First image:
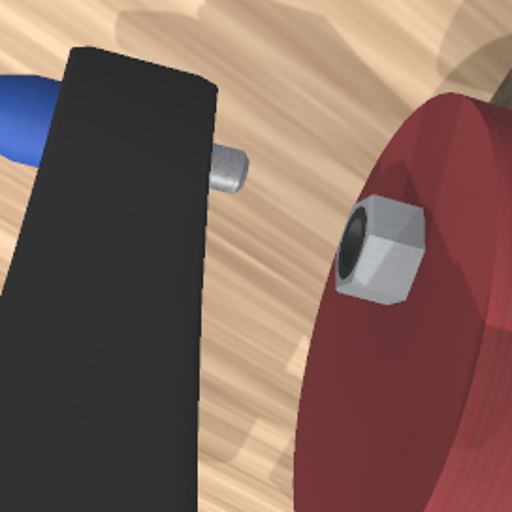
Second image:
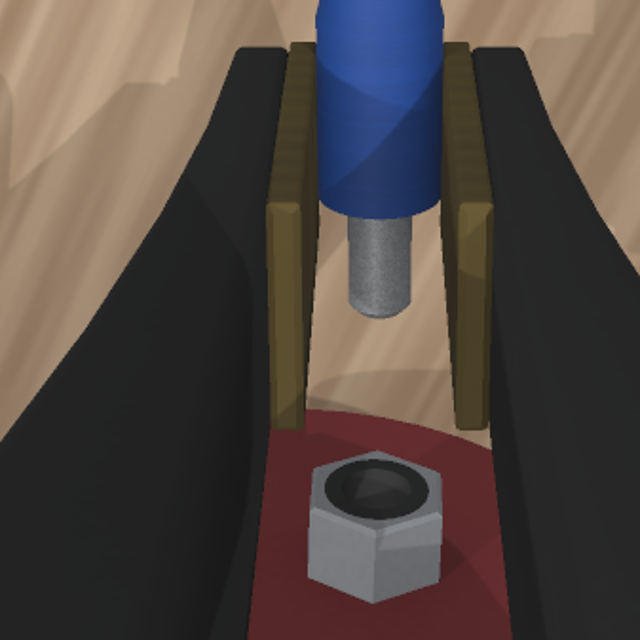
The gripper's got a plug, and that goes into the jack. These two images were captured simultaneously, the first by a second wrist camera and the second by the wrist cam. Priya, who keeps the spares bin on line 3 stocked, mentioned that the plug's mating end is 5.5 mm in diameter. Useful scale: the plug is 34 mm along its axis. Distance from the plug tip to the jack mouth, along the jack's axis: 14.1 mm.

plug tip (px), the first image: (244, 174)
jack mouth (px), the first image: (352, 242)
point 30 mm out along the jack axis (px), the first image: (111, 175)
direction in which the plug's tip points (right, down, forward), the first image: [0.95, 0.25, 0.21]
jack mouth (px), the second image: (376, 488)
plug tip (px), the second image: (379, 308)
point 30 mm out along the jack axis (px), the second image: (389, 170)
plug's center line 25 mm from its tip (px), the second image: (379, 38)
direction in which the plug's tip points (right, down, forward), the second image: [0.00, 0.94, 0.34]
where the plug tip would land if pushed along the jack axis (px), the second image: (374, 448)
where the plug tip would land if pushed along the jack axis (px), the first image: (351, 204)
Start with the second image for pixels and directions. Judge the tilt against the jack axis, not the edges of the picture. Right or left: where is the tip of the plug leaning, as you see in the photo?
right
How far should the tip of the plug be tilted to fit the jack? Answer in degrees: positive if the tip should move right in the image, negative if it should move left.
-2°
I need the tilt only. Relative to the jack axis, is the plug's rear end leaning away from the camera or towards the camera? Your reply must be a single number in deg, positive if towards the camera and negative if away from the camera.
0
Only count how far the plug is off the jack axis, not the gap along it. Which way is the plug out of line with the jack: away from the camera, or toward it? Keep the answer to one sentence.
It is out of line away from the camera.
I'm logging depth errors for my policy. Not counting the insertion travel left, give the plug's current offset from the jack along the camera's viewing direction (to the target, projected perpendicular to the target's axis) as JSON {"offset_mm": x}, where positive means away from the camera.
{"offset_mm": 6}
